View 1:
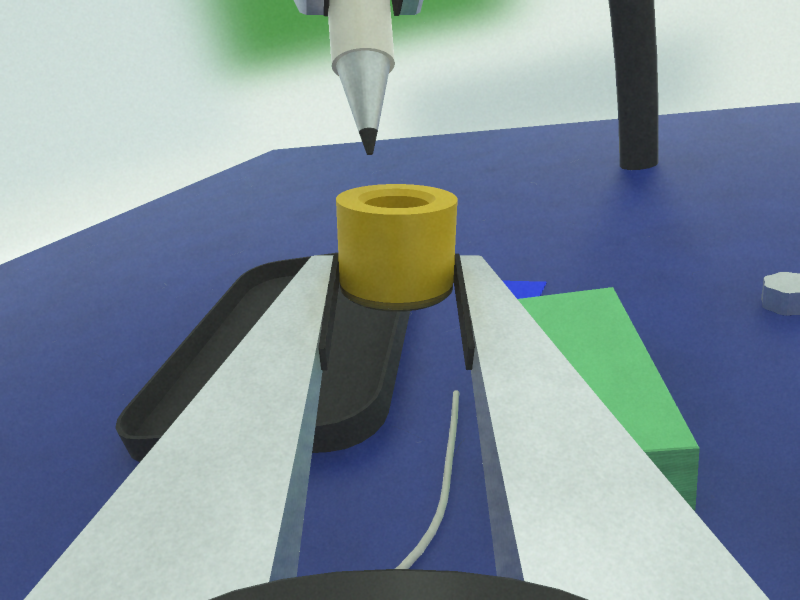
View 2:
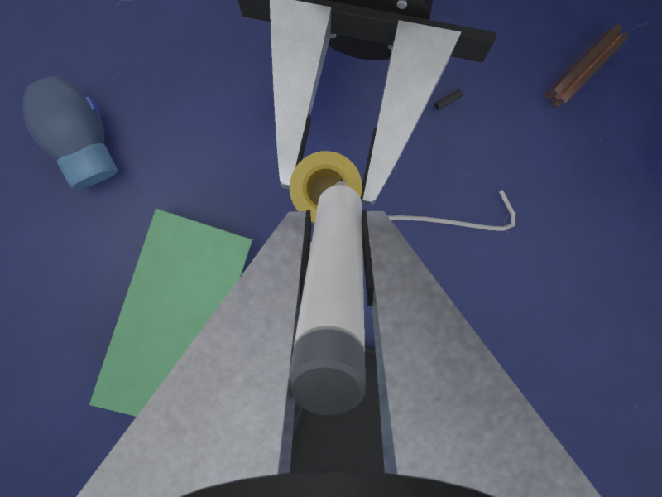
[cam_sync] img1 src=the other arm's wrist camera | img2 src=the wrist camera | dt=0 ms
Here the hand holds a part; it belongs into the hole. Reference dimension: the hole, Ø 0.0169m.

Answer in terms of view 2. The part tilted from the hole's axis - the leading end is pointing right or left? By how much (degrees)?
right, 1°

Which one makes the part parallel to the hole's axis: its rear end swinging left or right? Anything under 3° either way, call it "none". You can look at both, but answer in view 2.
none

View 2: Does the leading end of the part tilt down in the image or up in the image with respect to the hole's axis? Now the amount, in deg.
up, 31°

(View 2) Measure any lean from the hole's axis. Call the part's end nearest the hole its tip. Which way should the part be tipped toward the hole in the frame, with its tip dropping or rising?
dropping

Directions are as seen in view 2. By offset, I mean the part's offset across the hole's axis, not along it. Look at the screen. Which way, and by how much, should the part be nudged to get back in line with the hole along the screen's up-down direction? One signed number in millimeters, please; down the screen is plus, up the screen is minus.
+1 mm

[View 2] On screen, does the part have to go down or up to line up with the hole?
Down

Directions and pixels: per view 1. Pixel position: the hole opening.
(396, 197)

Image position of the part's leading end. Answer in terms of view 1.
(369, 154)

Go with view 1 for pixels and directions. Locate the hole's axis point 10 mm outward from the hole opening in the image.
(396, 158)

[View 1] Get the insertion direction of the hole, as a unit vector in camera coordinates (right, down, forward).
[-0.01, 0.91, 0.42]

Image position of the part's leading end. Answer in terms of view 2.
(341, 180)

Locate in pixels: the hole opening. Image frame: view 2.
(325, 187)

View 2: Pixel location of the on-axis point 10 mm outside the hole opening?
(324, 184)

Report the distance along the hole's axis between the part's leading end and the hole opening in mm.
11 mm

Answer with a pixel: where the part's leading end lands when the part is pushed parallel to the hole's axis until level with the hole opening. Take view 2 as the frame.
(341, 184)

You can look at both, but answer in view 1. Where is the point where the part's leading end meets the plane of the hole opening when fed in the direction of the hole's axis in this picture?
(370, 200)
